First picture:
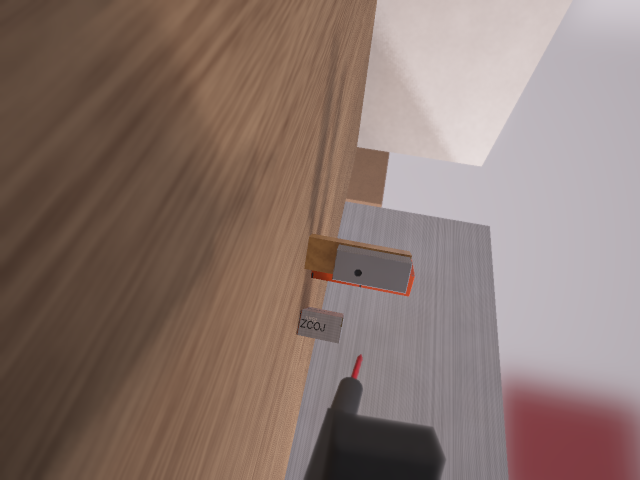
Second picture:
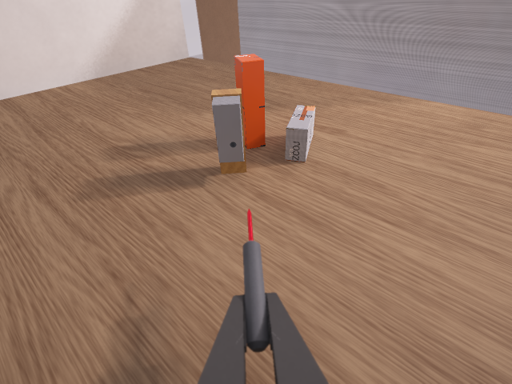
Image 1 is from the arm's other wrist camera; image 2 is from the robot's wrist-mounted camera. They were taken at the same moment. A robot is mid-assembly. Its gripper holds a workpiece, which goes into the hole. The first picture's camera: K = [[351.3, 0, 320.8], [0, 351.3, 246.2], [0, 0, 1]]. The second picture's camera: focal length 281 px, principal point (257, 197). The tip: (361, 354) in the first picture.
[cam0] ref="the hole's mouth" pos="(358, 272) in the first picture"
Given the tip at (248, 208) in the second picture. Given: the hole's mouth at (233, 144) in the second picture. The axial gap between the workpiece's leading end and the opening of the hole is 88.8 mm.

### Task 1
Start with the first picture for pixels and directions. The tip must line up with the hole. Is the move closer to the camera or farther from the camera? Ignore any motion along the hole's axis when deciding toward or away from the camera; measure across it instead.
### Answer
closer
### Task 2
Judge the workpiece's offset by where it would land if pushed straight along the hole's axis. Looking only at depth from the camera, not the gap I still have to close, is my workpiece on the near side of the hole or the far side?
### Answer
It's on the far side.
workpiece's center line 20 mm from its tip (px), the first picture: (353, 380)
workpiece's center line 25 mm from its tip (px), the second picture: (251, 246)
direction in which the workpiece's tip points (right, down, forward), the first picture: [0.25, -0.18, 0.95]
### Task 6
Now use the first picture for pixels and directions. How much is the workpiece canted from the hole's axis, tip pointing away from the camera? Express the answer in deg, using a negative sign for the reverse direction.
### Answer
+0.8
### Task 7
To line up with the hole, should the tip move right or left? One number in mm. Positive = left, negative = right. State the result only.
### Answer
+4.2
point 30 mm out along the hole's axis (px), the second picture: (233, 163)
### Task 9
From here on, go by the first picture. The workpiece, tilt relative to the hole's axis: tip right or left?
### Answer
right
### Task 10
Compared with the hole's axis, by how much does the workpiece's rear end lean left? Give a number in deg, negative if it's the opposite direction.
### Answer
+7.2
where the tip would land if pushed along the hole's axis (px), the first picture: (363, 287)
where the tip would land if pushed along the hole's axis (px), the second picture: (244, 137)
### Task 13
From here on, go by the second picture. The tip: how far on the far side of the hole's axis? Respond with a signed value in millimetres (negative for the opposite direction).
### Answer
-5.8
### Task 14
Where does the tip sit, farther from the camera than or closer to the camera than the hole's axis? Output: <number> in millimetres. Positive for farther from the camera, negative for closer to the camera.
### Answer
-5.8
